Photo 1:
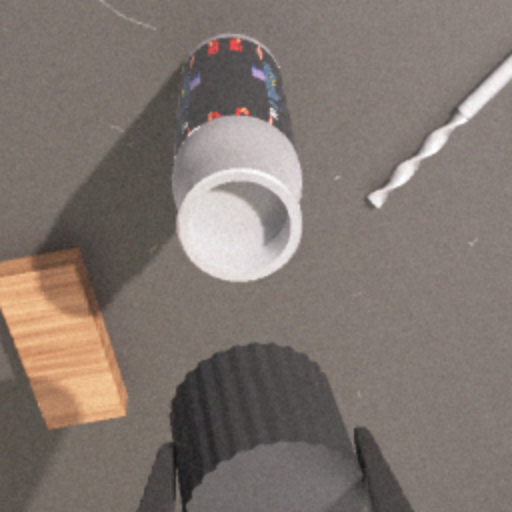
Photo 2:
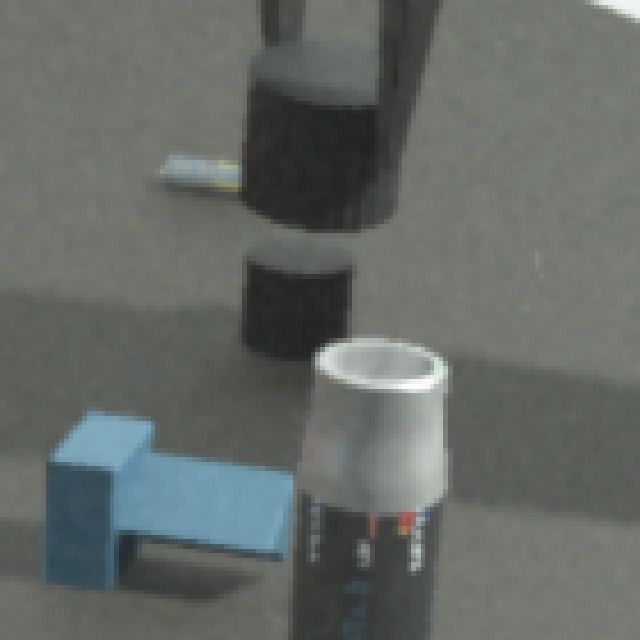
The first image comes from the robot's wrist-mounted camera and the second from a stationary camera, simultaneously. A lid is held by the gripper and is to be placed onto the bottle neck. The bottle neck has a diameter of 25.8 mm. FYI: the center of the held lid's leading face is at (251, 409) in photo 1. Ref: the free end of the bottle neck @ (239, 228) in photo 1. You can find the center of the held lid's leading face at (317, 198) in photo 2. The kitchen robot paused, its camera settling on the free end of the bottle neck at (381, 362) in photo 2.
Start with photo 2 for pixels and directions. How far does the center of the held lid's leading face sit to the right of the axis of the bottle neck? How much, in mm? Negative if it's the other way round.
-14.7
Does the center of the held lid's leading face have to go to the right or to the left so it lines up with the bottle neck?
Right
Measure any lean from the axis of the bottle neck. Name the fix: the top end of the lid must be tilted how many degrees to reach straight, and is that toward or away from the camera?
7 degrees away from the camera
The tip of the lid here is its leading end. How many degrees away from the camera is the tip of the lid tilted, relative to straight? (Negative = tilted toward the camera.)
7°
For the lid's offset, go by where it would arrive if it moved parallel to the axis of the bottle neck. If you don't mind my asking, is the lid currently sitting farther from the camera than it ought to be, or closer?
closer
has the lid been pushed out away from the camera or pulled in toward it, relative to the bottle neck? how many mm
pulled in toward the camera, 11.5 mm
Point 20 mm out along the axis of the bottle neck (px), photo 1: (242, 276)
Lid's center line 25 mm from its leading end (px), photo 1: (276, 506)
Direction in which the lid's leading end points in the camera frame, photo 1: [-0.18, -0.58, 0.79]
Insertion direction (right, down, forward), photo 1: [-0.05, -0.55, 0.83]
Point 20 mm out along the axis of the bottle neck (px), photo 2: (389, 267)
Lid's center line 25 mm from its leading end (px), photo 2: (330, 78)
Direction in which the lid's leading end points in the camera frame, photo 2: [-0.15, 0.86, 0.48]
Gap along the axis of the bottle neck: 36.6 mm
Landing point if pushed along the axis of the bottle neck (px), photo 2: (305, 377)
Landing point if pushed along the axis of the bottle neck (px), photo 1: (245, 306)
